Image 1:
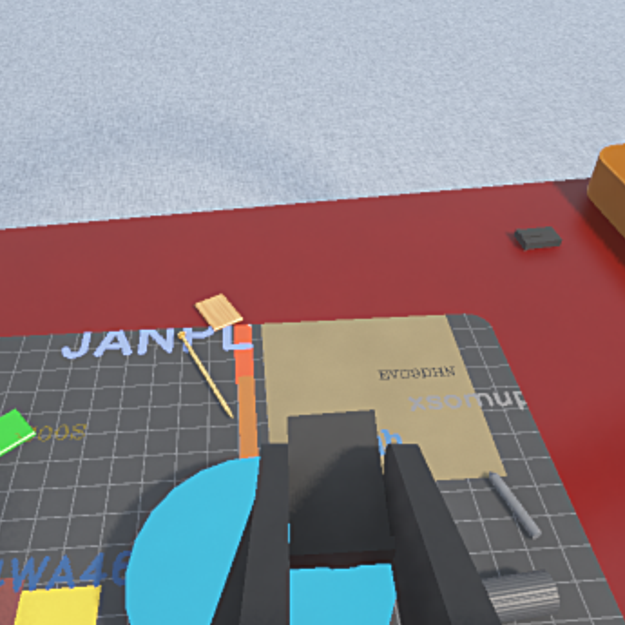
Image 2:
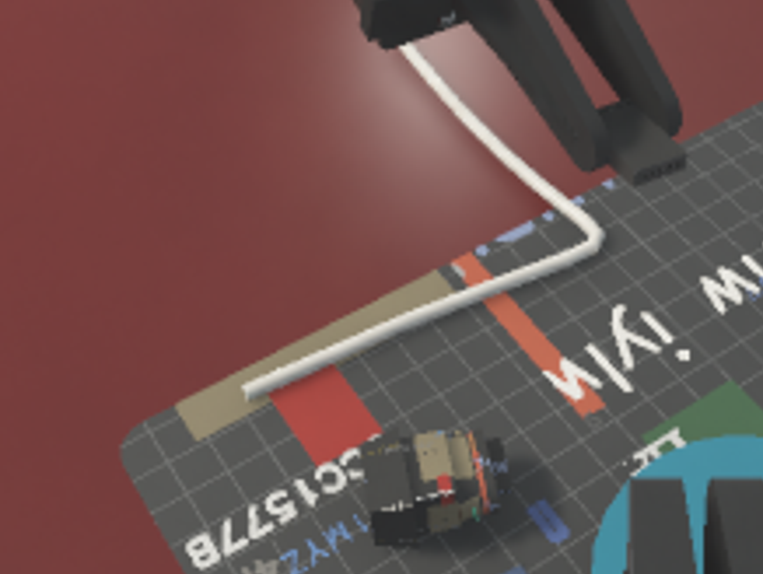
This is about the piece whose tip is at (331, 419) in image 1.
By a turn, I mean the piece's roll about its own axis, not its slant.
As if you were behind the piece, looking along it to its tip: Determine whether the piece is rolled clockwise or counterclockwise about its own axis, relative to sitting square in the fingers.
counterclockwise
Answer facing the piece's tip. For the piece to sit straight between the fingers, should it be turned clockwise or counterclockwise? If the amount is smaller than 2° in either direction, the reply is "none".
counterclockwise
